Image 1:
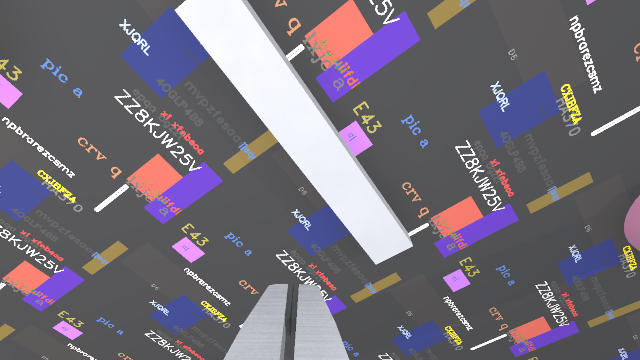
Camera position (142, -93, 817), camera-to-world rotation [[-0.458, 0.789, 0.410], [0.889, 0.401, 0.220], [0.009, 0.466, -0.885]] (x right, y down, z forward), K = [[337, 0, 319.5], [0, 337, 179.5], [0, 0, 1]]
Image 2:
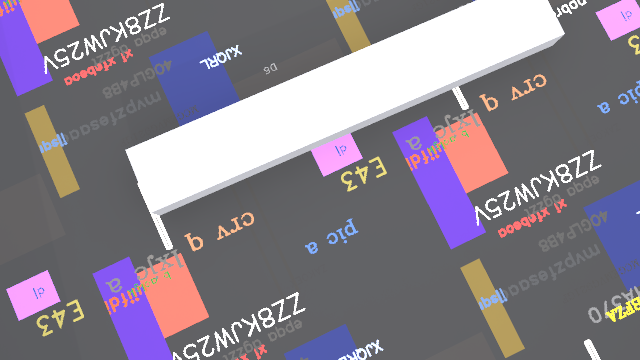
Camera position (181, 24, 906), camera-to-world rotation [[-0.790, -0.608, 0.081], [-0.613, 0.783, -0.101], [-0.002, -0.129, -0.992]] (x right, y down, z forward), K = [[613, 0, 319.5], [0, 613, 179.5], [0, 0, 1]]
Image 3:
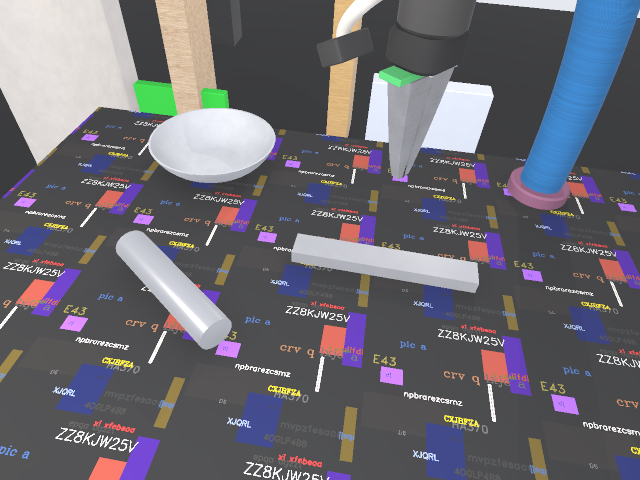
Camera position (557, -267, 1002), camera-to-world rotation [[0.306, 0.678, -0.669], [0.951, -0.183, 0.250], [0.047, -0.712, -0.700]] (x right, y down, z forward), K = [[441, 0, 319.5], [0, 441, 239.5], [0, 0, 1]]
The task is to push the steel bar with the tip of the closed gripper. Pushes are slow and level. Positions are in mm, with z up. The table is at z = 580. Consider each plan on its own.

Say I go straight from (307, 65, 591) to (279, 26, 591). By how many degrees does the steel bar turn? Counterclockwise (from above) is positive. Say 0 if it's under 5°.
0

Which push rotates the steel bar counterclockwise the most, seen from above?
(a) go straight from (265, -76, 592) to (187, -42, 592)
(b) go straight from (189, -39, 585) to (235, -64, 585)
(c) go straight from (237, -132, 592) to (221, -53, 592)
(b)
